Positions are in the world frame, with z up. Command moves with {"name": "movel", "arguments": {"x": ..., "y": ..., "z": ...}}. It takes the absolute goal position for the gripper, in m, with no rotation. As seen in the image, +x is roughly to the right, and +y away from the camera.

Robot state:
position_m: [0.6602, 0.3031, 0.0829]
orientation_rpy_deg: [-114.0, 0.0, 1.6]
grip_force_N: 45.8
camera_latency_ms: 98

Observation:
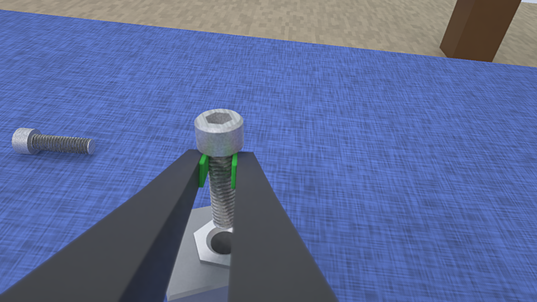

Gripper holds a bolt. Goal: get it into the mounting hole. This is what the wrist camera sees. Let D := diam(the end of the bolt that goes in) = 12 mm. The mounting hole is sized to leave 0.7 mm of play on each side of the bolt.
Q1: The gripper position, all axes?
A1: [0.6602, 0.3031, 0.0829]
